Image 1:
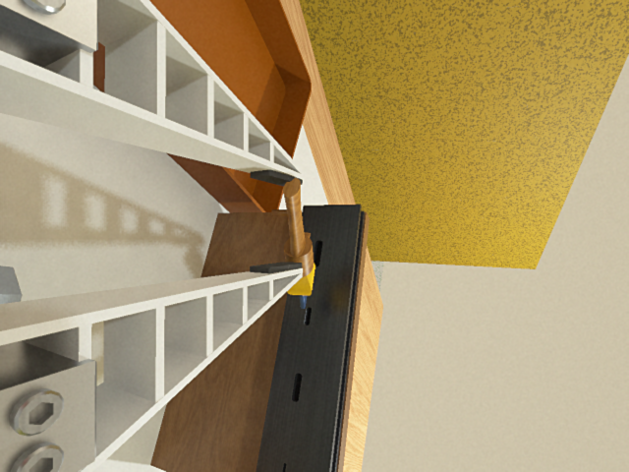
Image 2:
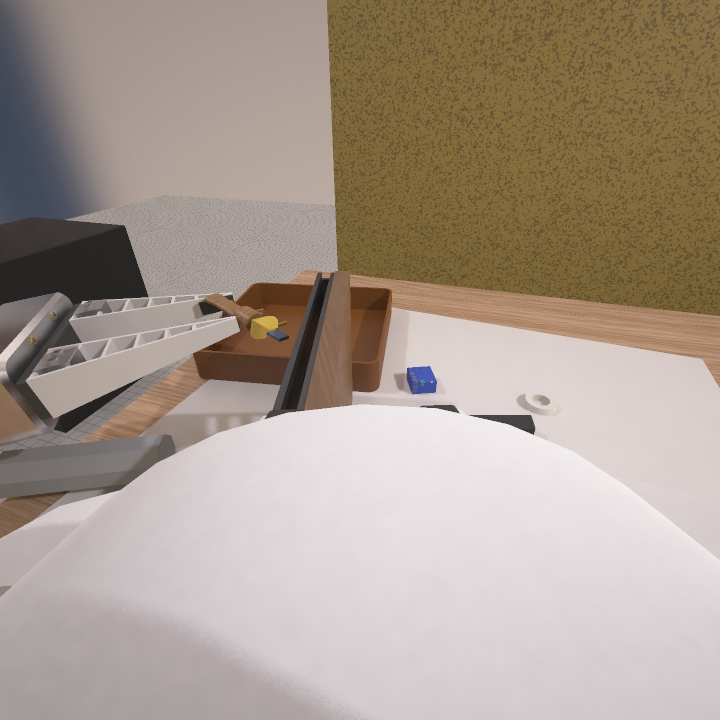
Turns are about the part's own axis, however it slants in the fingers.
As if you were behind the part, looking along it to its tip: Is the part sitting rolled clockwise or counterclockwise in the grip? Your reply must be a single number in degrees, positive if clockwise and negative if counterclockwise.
2
